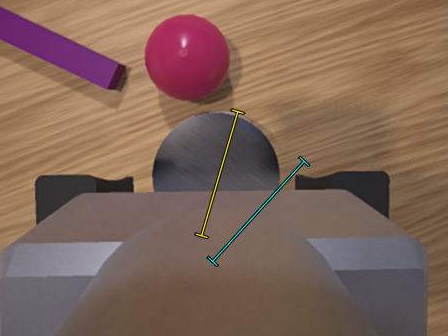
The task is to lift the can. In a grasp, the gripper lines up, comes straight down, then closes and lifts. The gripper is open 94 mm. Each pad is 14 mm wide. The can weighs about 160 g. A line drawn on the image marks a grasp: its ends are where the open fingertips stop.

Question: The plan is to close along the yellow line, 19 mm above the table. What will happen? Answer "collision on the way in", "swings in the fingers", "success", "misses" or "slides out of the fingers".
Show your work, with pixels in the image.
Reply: Open fingertips: [201, 235] and [237, 111]
Way in: clear.
The fingers overlap it by 16 mm from their tips.
Width at the pads: 84 mm
Once gripped, the pads press on it head-on.
Weight: about 160 g
Center of mass: [216, 169], 3 mm horizontally from the middle of where it's gripped
The pads can hold that.
Answer: success
